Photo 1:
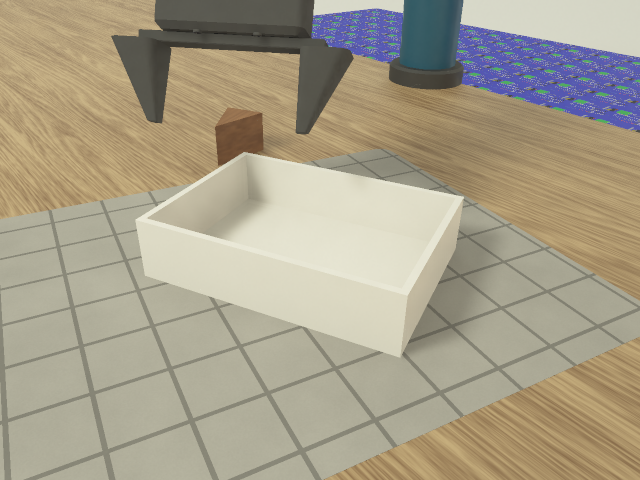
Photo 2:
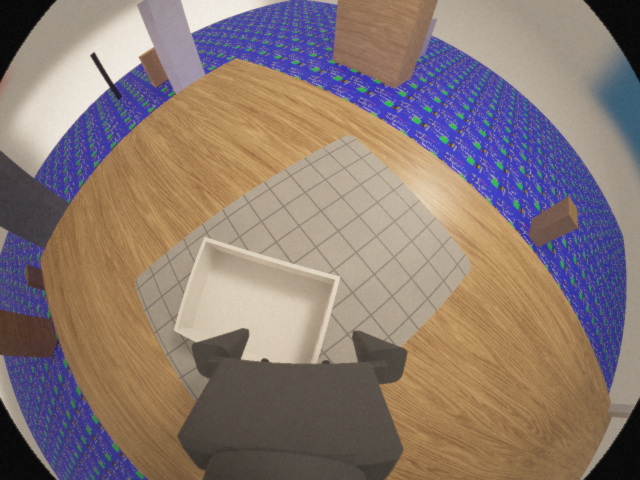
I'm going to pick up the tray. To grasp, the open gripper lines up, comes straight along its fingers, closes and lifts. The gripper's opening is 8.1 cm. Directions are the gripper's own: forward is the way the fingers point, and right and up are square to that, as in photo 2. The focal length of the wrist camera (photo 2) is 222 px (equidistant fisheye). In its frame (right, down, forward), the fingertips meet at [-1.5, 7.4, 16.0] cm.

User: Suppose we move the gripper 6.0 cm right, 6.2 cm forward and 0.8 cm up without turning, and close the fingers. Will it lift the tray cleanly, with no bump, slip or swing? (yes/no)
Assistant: yes

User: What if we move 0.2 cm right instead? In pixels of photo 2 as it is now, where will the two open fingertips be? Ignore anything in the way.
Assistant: [252, 332] and [355, 334]

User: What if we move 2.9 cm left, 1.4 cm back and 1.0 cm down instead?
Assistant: [211, 347] and [314, 356]

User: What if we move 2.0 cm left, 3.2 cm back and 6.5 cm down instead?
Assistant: [228, 411] and [326, 419]

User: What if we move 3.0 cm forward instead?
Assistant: [258, 316] and [346, 317]

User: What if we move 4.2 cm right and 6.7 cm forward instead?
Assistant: [305, 302] and [380, 301]

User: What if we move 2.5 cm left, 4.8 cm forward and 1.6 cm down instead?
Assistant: [240, 320] and [318, 324]

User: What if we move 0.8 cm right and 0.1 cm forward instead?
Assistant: [259, 332] and [362, 333]

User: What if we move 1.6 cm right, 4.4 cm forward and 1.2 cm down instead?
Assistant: [277, 322] and [360, 322]
